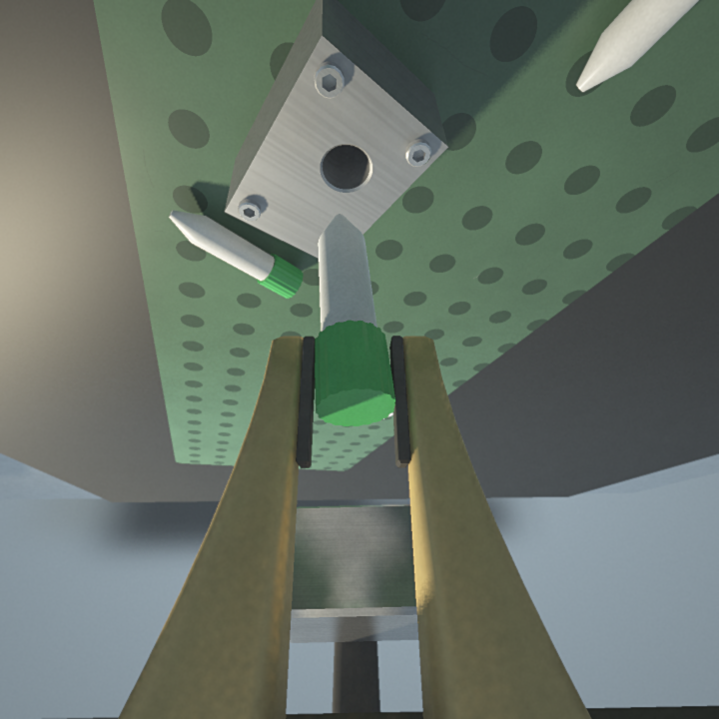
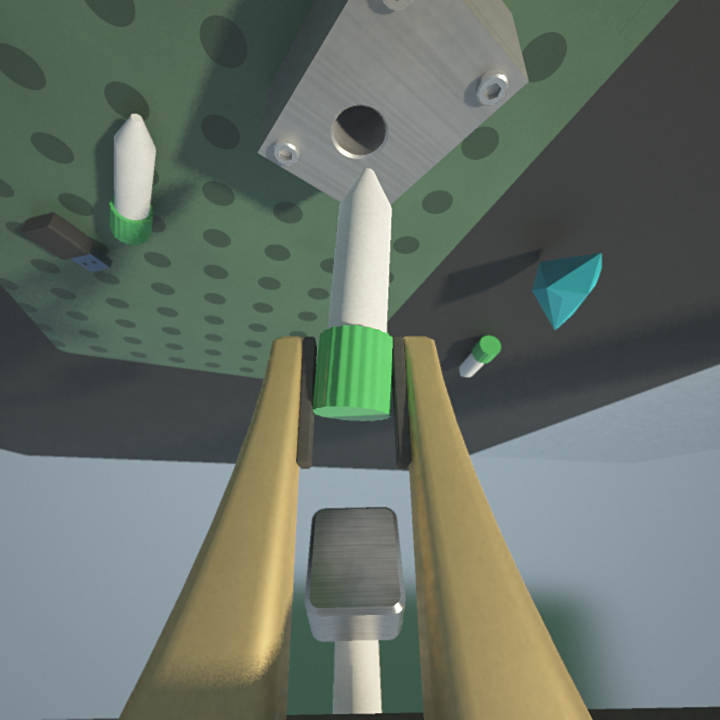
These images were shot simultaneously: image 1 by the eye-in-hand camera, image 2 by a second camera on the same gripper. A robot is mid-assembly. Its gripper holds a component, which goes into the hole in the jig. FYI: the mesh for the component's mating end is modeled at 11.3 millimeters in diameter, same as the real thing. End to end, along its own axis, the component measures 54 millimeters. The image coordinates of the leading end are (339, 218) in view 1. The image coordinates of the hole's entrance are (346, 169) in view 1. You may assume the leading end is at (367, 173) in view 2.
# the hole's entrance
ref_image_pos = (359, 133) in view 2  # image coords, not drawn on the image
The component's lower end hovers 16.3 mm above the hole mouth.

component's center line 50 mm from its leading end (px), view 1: (354, 387)
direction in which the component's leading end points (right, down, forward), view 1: [-0.08, -0.82, 0.57]
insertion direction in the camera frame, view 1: [-0.04, -0.87, 0.49]
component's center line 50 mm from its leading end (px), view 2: (352, 390)
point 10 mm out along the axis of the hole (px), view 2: (358, 162)
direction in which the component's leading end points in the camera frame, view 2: [0.06, -0.95, 0.31]
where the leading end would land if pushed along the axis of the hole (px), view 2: (368, 124)
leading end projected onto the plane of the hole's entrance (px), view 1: (338, 178)

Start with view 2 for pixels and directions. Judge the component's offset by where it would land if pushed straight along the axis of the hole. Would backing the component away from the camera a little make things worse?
No

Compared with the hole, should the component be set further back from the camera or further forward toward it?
Further back

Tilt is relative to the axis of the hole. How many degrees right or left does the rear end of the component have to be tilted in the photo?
2.5° right.

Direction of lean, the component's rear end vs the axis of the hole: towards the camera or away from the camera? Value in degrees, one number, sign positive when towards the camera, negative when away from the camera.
-5.0

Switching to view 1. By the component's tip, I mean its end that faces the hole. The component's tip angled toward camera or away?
away

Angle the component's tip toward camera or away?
toward
